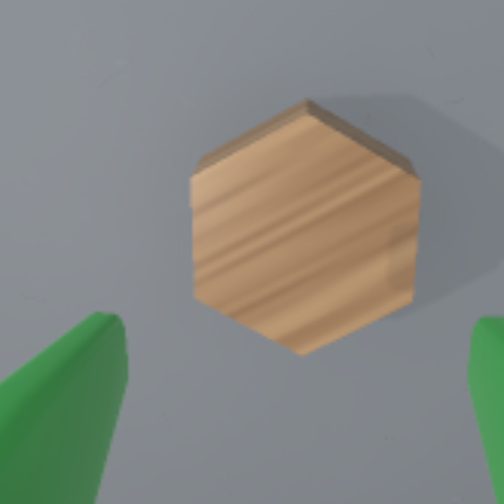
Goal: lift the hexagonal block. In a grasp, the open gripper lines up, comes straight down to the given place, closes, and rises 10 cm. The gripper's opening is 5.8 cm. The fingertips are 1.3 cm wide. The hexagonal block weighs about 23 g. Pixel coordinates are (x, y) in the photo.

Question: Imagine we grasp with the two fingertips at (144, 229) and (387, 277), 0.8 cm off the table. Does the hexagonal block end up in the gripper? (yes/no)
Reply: no
